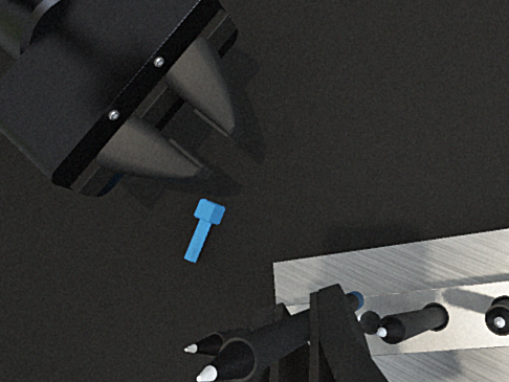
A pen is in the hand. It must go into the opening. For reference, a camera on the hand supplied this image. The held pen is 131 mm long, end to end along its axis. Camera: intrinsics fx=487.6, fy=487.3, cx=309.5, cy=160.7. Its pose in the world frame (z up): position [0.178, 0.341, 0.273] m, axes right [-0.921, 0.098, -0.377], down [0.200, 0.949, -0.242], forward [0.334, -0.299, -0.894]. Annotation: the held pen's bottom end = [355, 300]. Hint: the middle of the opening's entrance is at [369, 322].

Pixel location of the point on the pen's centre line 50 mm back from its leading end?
[326, 314]
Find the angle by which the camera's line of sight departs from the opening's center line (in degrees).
15.8 degrees
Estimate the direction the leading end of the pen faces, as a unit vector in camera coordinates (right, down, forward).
[0.26, 0.18, 0.95]
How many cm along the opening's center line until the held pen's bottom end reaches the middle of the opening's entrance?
1.31 cm
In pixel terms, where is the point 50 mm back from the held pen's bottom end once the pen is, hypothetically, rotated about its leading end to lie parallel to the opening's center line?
[307, 302]
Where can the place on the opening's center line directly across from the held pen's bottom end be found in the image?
[361, 324]
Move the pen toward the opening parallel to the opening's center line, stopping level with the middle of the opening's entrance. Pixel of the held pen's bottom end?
[364, 299]
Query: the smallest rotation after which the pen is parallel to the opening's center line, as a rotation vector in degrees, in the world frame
[5, 6, 0]
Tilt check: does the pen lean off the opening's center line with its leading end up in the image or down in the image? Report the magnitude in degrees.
Up, 4.9 degrees
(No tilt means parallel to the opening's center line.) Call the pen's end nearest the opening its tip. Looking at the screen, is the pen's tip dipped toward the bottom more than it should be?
No
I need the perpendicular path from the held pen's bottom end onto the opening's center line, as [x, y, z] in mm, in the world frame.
[-1.1, 9.4, 0.0]
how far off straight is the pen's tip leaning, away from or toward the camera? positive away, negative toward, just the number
+6.4°
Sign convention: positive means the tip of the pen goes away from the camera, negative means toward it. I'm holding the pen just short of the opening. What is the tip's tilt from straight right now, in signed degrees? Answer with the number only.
6.4
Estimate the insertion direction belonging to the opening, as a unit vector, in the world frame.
[0.00, 0.00, -1.00]
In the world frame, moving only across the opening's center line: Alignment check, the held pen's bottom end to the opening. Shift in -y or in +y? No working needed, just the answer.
+y
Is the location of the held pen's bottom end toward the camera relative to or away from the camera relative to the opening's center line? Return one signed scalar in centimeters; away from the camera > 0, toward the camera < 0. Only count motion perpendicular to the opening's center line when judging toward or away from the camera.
+0.09
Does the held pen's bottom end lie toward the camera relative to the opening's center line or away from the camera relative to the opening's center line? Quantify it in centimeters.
Away, 0.09 cm
